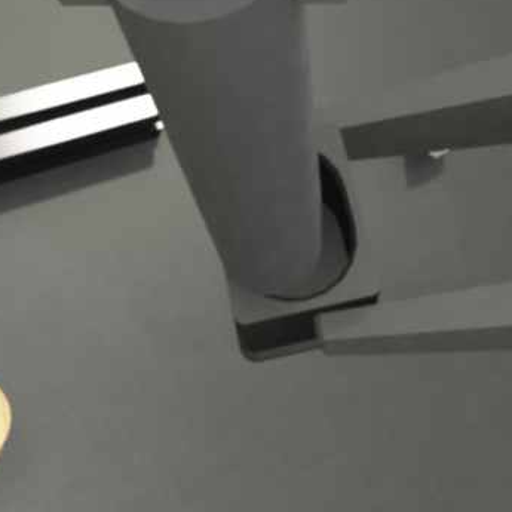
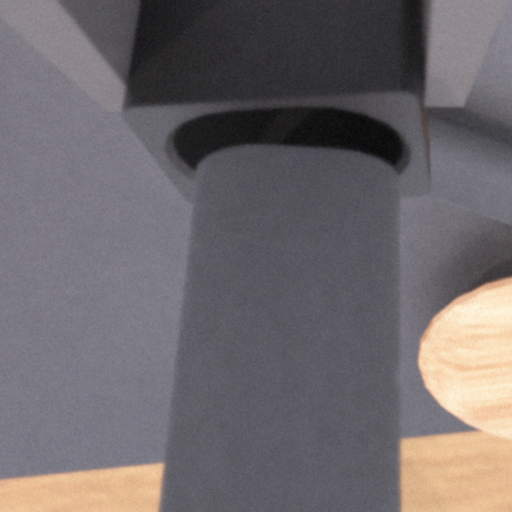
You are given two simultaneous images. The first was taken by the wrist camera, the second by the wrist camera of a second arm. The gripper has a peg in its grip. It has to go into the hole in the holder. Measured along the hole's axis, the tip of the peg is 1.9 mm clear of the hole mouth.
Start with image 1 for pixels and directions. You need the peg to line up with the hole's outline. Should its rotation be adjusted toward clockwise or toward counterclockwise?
It should be adjusted toward counterclockwise.
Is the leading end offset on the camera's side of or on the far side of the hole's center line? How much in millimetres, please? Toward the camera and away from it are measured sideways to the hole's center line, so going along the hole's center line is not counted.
camera's side, 1 mm
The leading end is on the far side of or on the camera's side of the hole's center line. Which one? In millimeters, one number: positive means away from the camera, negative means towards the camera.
-1
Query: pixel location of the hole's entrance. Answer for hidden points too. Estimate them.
(288, 219)
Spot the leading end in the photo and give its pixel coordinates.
(270, 224)
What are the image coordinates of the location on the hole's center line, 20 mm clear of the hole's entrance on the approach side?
(283, 187)
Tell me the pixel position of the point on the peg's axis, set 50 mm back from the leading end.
(248, 132)
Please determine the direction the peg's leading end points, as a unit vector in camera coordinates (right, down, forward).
[0.07, 0.41, 0.91]
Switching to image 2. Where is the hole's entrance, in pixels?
(288, 156)
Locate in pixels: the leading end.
(299, 180)
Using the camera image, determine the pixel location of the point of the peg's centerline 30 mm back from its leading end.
(287, 400)
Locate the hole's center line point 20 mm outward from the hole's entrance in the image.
(279, 297)
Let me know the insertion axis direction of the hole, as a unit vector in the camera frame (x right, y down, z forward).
[0.02, -0.89, 0.45]
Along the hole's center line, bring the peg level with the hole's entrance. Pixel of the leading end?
(299, 168)
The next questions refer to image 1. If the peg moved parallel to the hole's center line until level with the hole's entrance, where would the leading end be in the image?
(271, 227)
